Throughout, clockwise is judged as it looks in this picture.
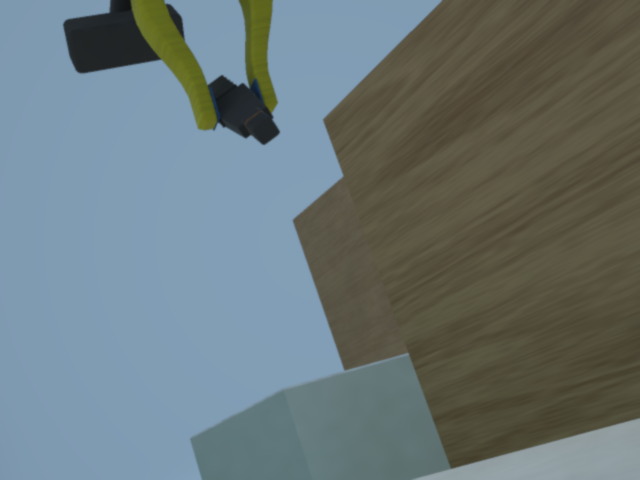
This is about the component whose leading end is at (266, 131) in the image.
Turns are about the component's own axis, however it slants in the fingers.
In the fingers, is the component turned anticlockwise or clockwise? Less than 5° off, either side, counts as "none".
Anticlockwise
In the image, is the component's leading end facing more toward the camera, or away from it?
Toward
